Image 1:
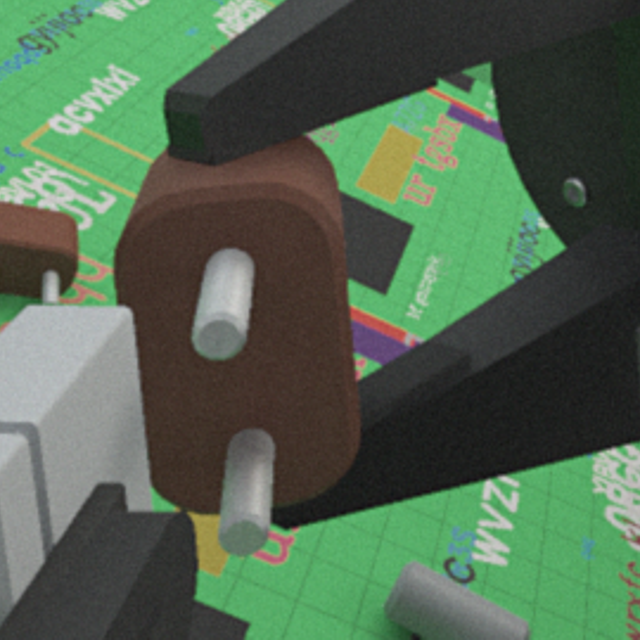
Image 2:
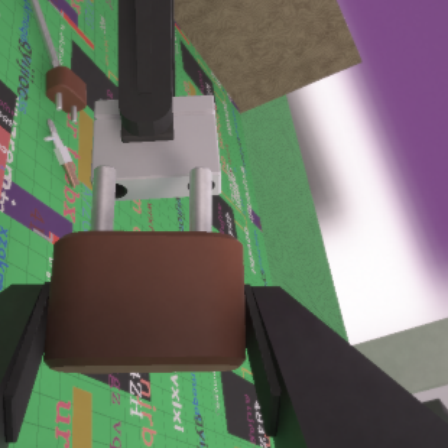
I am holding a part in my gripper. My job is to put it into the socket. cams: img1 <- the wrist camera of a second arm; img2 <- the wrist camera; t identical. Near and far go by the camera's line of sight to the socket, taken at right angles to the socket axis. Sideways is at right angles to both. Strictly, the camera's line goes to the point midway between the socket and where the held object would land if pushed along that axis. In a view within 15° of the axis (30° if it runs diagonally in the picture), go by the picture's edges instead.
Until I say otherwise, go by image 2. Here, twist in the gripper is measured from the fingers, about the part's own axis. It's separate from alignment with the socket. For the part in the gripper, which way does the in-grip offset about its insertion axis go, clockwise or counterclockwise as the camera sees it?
counterclockwise
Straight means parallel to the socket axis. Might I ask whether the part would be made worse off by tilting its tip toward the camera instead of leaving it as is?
Yes
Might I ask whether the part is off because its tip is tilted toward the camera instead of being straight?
Yes
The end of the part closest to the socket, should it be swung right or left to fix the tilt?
It should be swung left.
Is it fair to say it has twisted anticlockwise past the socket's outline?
No
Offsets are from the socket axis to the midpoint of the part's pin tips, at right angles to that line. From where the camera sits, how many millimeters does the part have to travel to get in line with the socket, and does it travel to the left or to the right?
0.8 mm, to the right
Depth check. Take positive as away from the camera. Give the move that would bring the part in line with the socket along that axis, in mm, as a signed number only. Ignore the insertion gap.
+10.5
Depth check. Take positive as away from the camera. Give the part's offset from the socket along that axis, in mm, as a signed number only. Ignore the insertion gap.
-10.5
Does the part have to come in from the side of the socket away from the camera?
No
